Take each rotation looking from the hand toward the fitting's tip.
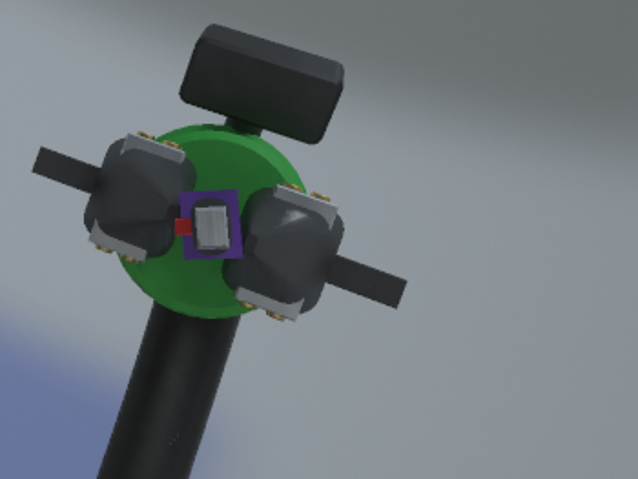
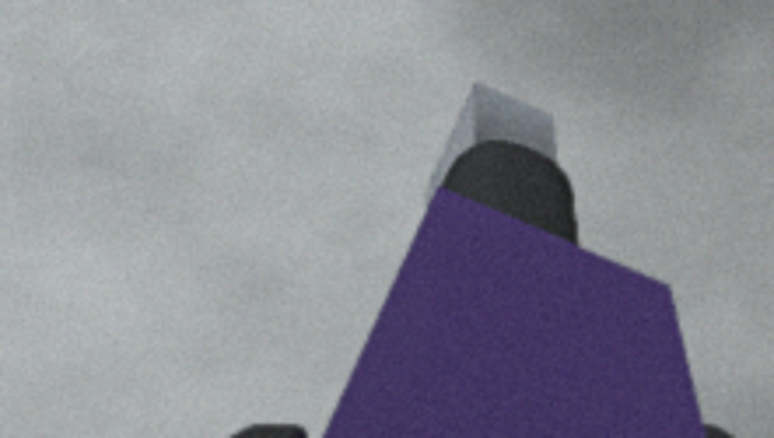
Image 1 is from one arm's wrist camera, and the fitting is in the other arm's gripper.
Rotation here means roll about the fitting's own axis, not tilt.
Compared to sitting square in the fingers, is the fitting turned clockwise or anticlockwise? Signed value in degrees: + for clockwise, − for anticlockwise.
+24
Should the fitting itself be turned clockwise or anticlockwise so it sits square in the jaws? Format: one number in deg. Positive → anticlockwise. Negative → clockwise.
+24
